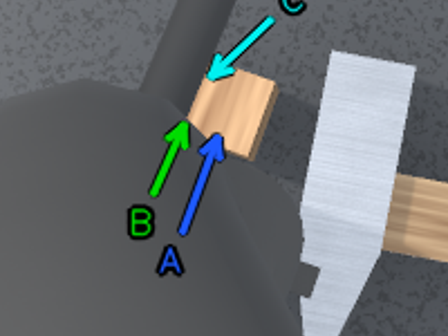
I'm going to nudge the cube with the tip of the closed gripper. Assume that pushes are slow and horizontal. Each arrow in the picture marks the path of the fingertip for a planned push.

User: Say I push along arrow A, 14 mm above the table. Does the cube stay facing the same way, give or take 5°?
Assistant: Yes
